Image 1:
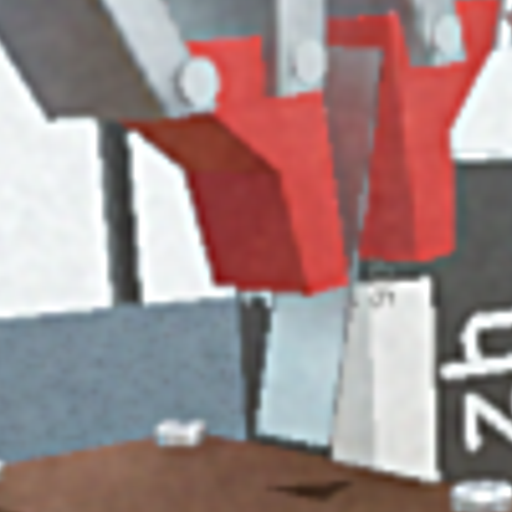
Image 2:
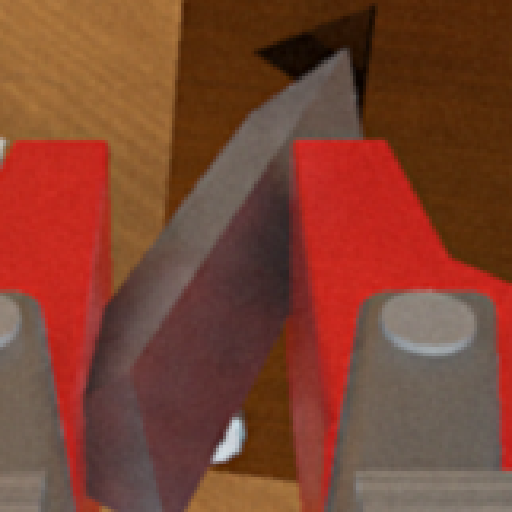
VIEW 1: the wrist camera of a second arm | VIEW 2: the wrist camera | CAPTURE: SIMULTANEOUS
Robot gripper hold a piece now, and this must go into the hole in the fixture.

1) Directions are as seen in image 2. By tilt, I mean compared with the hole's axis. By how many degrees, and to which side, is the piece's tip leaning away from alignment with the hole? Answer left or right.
13 degrees, right
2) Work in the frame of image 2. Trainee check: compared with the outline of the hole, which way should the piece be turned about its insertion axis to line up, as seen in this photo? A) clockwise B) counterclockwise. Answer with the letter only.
A
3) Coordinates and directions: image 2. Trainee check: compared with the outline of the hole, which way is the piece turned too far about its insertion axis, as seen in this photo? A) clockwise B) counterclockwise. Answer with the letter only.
B
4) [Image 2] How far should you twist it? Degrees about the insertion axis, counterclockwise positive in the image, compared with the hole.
-16
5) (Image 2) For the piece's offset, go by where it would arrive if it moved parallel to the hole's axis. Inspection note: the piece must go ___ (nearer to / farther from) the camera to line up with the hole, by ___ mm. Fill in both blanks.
Nearer to, 2 mm
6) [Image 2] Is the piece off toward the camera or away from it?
away
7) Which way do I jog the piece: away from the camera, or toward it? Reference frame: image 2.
toward
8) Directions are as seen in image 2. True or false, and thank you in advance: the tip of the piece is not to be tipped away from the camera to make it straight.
True
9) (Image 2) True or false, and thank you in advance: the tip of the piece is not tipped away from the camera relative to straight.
False
